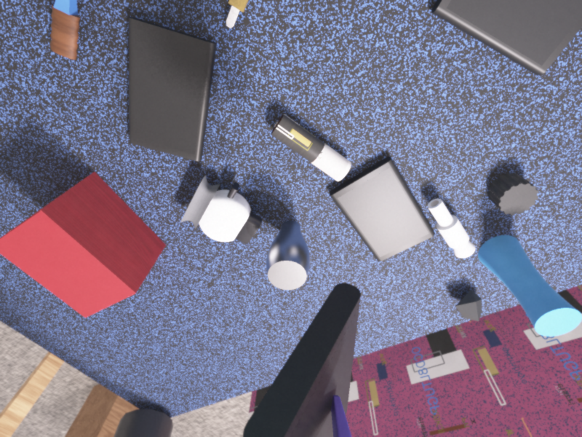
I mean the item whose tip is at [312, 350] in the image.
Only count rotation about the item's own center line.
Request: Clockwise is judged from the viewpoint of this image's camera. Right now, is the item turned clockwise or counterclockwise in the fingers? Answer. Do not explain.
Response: clockwise
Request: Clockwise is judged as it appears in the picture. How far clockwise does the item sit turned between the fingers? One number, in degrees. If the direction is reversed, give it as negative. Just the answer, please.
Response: 31
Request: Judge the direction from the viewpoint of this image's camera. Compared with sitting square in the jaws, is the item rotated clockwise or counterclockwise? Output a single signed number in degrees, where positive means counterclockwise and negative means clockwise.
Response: -31
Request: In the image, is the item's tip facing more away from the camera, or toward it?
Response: toward
